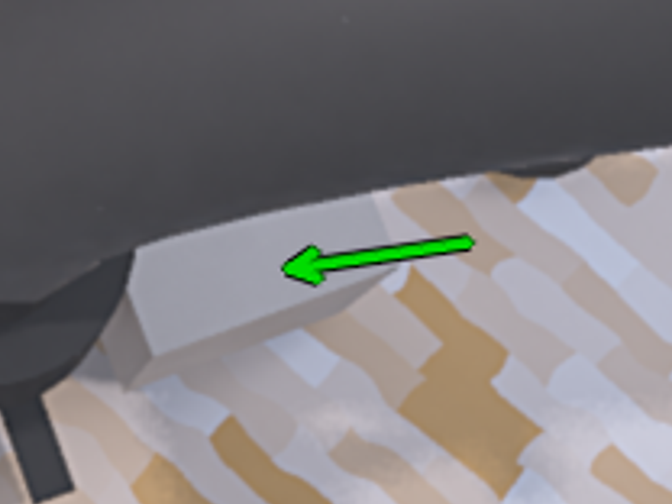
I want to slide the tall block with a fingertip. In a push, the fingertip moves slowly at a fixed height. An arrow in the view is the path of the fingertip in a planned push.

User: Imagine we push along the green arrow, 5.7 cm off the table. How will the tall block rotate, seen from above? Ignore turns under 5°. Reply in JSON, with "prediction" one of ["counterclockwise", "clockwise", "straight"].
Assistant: {"prediction": "straight"}
